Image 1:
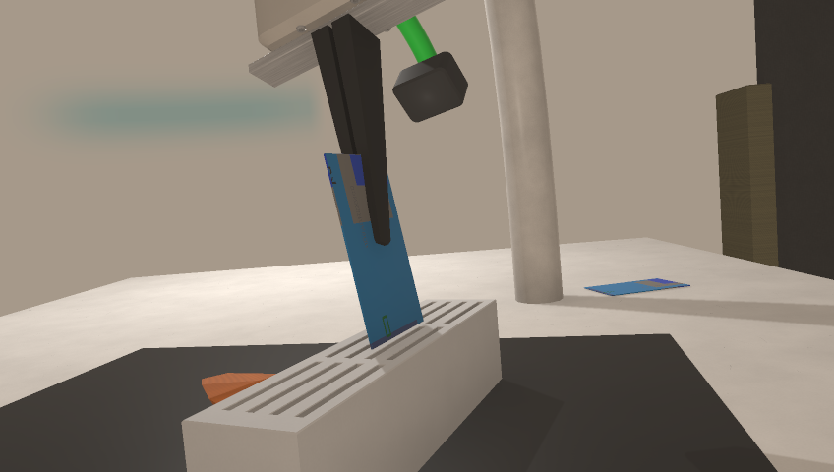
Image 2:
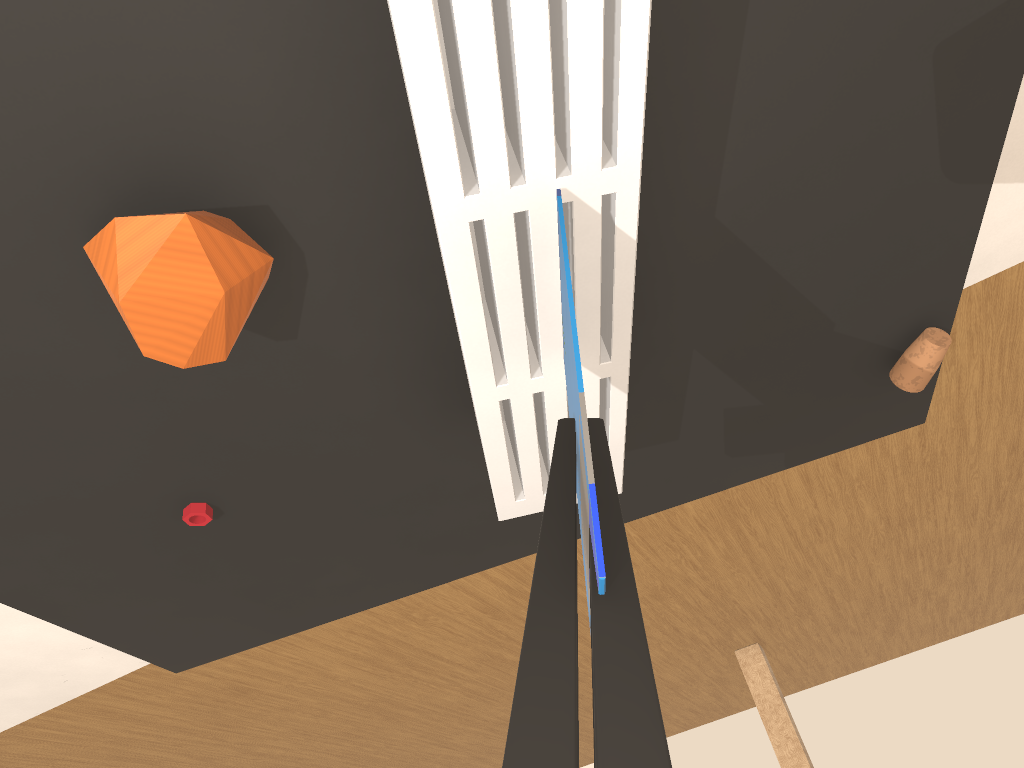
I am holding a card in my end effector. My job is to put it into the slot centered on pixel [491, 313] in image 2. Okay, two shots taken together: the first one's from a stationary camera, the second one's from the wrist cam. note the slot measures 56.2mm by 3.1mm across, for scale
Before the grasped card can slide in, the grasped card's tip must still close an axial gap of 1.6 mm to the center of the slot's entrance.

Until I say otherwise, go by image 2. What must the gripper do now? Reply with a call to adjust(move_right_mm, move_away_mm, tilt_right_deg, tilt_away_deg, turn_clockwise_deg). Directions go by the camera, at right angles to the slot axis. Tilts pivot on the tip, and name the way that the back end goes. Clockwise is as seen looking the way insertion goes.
adjust(-18.3, 3.8, 10, 2, 0)

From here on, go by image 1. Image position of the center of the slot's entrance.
[360, 340]

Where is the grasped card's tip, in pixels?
[399, 334]

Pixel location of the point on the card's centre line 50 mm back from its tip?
[374, 229]

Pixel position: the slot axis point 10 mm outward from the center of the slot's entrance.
[358, 319]

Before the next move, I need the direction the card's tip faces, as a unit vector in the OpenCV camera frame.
[0.24, 0.97, 0.00]

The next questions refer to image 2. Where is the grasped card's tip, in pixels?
[562, 283]

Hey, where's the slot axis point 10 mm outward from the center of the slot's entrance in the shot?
[499, 343]

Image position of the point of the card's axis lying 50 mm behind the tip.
[580, 461]

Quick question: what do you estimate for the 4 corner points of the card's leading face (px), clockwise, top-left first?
[556, 193], [560, 193], [566, 355], [563, 355]

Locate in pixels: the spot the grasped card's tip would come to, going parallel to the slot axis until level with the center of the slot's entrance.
[560, 279]

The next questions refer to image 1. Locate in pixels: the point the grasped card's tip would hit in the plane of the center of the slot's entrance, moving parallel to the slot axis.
[400, 337]
